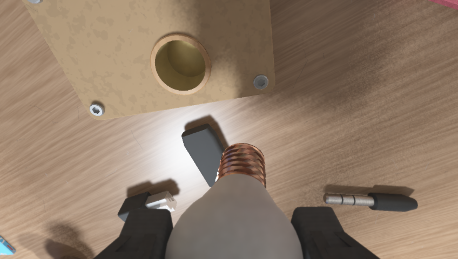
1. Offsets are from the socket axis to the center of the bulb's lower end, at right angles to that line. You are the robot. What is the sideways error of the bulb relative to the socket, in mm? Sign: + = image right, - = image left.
+28.5 mm

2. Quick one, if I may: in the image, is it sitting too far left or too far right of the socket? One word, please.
right

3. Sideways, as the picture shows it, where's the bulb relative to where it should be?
Too far right

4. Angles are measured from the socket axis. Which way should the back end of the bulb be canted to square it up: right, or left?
It should be canted right.

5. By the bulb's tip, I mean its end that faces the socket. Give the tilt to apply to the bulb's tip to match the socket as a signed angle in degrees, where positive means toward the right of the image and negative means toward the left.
-6°

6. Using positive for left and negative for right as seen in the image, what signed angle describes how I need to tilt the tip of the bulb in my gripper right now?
6°

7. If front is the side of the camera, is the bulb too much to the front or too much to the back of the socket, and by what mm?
Too much to the back, 26.9 mm.

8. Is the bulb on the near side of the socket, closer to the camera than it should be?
No

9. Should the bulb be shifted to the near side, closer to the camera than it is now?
Yes
